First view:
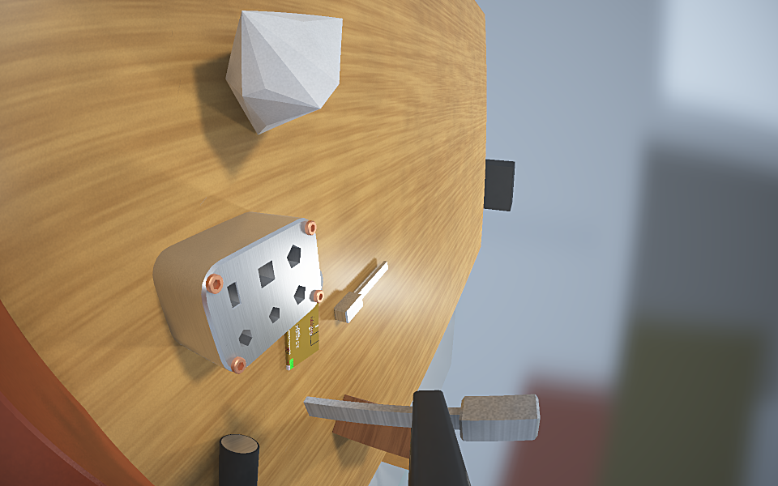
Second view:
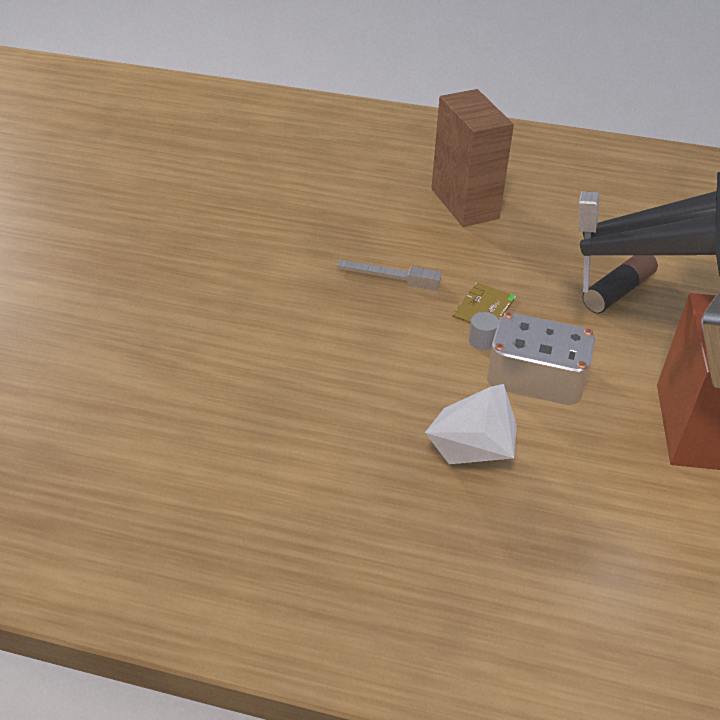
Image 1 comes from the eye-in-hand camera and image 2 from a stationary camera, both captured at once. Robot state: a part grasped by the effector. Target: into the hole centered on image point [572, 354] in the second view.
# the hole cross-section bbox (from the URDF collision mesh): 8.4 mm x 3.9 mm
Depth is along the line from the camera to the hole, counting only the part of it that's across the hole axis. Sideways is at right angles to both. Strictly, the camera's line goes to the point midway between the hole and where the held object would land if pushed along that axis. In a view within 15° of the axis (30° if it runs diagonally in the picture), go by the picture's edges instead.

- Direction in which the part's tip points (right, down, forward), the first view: [-0.96, 0.07, 0.29]
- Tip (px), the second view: [586, 288]
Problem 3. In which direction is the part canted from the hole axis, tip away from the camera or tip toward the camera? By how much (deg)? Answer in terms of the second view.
Away, 9°
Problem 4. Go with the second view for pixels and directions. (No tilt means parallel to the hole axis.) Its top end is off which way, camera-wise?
Toward the camera.
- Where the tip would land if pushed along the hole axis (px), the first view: [260, 386]
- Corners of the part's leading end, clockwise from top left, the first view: [306, 396], [312, 410], [309, 416], [302, 402]
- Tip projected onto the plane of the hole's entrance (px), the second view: [579, 314]
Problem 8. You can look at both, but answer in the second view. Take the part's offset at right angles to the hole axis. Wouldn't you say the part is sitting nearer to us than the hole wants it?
No
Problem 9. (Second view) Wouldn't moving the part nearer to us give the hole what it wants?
Yes
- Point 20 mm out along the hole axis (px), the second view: [577, 332]
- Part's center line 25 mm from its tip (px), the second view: [587, 262]
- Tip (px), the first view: [307, 406]
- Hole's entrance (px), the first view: [234, 295]
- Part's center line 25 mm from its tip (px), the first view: [370, 413]
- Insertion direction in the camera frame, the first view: [-0.92, -0.12, 0.37]
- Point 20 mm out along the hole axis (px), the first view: [277, 309]
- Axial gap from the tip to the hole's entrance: 23.5 mm
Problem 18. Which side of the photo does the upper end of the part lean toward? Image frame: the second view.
The left.
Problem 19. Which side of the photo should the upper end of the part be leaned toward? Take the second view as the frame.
The right.
